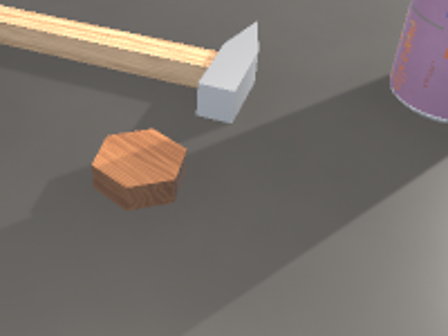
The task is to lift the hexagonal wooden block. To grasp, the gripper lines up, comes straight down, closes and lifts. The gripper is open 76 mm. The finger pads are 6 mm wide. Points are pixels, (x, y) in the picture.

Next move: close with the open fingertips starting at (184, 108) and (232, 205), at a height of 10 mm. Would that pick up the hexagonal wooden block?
No.
